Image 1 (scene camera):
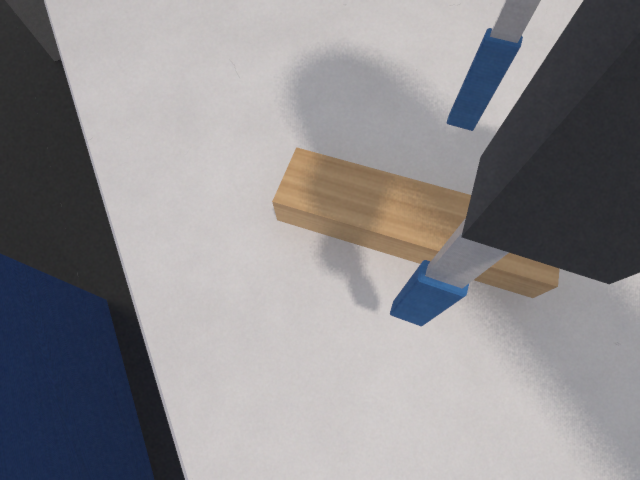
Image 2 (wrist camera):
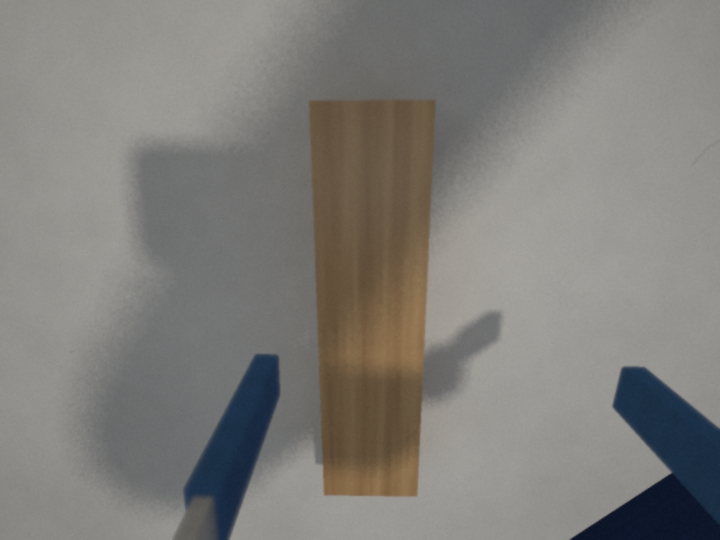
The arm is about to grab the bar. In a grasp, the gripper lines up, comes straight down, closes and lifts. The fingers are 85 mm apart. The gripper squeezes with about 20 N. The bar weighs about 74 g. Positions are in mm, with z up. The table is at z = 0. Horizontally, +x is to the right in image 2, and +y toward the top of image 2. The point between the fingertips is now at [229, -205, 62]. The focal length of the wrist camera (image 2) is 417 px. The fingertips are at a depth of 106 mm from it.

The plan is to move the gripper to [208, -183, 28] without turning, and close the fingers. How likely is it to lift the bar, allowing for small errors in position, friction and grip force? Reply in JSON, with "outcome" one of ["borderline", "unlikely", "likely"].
{"outcome": "unlikely"}

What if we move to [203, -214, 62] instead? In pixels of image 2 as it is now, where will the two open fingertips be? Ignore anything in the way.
[180, 401] and [506, 413]

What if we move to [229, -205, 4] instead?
[310, 294] and [530, 301]

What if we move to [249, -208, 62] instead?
[356, 386] and [691, 398]
